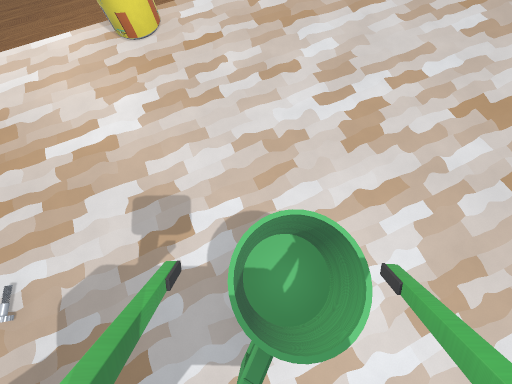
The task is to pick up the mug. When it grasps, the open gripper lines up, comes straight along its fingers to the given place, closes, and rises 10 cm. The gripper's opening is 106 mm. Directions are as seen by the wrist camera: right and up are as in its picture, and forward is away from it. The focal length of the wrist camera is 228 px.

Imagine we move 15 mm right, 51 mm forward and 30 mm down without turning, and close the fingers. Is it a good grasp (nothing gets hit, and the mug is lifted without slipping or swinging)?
Yes.

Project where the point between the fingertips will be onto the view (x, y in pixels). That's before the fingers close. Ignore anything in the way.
[292, 284]

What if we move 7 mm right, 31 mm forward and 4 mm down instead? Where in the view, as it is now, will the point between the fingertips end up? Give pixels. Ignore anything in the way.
[285, 257]

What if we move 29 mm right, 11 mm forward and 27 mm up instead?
[327, 214]

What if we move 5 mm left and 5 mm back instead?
[270, 270]

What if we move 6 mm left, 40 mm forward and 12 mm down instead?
[265, 265]
